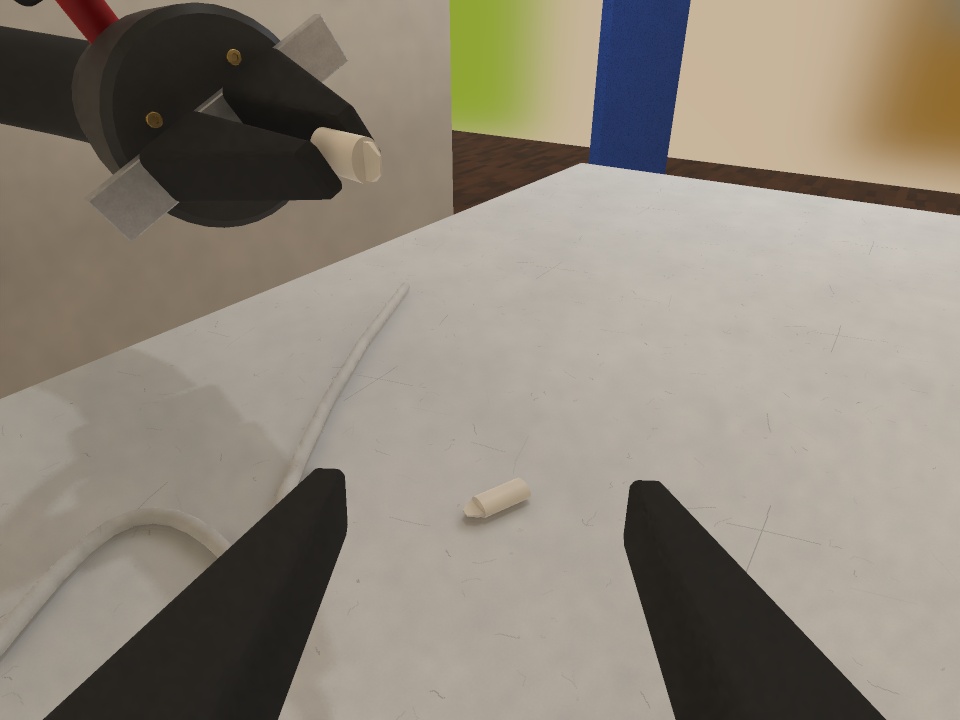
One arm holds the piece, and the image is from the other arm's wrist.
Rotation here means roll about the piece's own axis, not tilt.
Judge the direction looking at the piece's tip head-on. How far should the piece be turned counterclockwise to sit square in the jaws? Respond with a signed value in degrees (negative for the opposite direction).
30
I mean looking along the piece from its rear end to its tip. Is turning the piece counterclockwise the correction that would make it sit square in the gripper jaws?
No
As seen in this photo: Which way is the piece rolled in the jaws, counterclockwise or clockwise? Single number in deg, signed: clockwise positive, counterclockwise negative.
30
